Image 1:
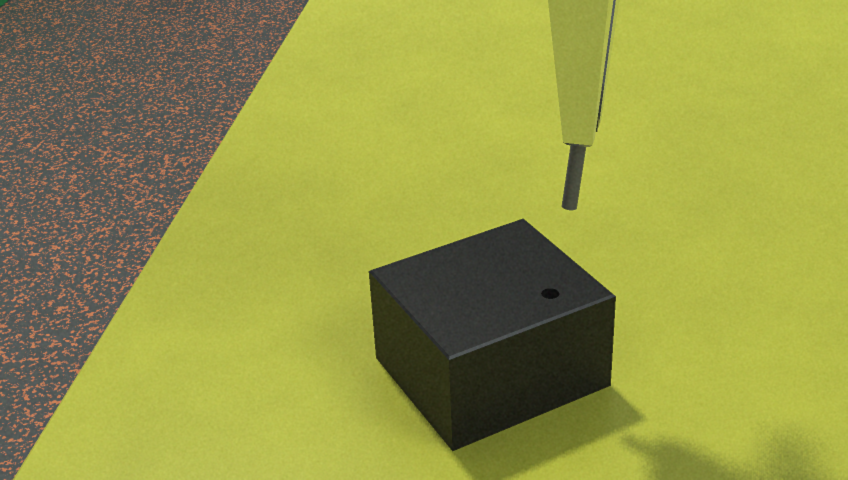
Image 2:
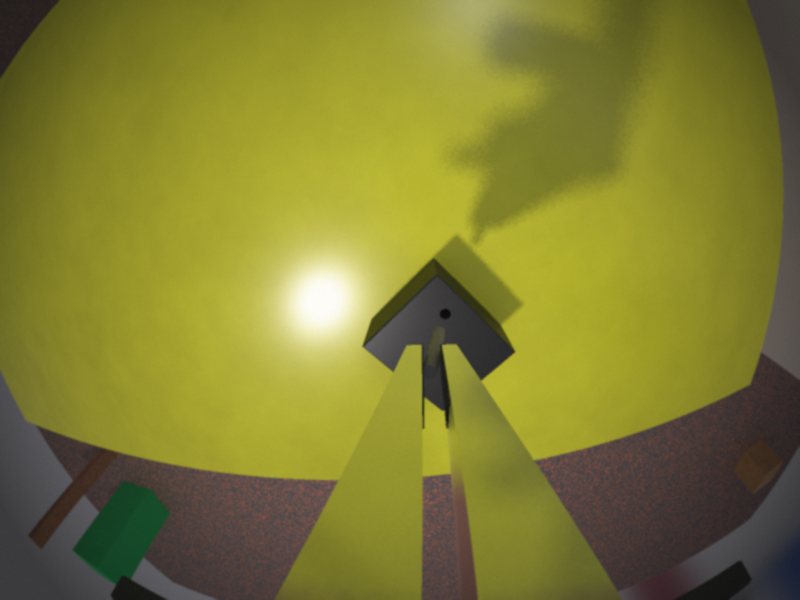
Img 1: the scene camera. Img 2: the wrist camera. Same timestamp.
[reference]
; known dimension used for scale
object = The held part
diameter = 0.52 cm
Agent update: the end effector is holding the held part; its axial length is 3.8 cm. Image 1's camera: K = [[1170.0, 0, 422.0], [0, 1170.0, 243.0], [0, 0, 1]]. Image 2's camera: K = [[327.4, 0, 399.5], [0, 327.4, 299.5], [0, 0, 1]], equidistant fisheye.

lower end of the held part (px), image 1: (569,207)
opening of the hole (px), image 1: (550,293)
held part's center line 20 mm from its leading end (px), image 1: (577,151)
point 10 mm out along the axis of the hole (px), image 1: (550,270)
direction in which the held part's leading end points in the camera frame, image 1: [-0.08, 0.89, 0.45]
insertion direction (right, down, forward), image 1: [0.04, 0.83, 0.55]
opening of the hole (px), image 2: (445,314)
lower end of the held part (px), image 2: (439,332)
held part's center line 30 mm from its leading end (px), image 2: (432,361)
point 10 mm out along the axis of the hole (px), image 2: (446,321)
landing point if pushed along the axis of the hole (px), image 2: (435,305)
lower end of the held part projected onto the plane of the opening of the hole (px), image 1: (566,286)
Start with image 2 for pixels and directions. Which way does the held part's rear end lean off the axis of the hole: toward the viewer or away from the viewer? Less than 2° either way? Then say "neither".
toward
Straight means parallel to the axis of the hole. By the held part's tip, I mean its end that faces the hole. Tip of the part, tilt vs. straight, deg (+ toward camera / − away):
-6°
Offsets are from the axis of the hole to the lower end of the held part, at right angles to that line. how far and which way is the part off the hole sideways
4.4 mm left
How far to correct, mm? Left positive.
-4.4 mm
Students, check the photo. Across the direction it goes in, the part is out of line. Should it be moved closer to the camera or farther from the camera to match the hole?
Farther
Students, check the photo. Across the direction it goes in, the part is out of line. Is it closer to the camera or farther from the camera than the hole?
Closer
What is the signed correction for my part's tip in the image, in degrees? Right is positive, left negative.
-7°
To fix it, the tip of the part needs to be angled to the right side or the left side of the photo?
It needs to be angled to the left side.
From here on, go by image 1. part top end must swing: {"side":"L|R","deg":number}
{"side":"L","deg":6}
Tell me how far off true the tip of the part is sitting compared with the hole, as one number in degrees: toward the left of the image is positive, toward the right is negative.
6°
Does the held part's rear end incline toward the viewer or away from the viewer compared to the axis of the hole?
away
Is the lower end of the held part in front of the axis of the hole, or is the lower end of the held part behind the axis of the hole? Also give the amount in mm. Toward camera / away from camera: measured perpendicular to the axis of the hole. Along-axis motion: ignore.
behind, 4.3 mm
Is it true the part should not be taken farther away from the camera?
Yes
